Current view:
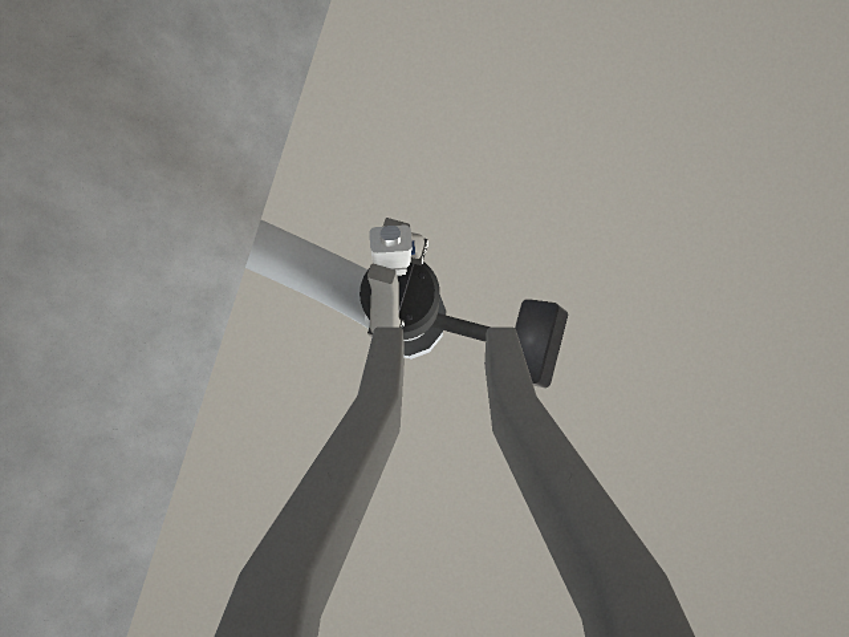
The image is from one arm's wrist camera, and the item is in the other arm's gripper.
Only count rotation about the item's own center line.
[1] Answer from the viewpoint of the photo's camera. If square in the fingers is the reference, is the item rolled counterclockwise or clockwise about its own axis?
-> Counterclockwise
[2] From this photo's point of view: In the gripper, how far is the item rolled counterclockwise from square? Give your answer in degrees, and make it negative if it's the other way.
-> 21.7
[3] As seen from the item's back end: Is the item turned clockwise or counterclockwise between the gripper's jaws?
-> Clockwise
